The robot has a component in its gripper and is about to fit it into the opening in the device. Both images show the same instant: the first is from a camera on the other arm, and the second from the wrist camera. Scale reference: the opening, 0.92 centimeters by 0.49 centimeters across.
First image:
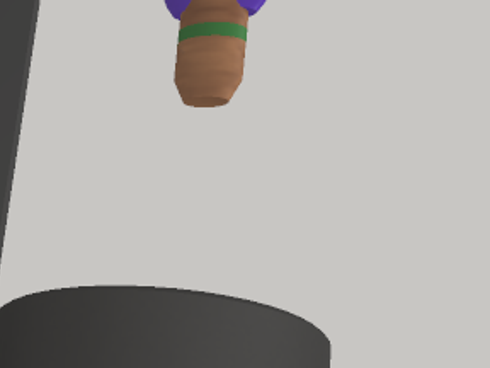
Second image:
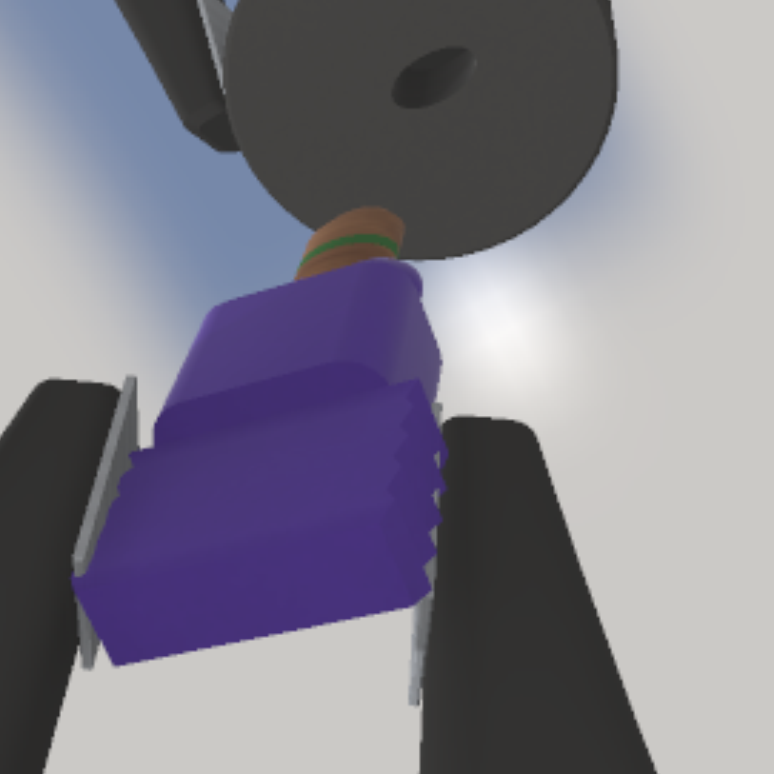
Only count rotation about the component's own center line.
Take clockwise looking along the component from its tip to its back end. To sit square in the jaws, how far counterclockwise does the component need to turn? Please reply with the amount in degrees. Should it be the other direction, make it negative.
24.2

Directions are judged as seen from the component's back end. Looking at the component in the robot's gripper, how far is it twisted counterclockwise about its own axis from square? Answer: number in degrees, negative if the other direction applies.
24.2

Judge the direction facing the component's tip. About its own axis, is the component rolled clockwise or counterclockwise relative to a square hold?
clockwise
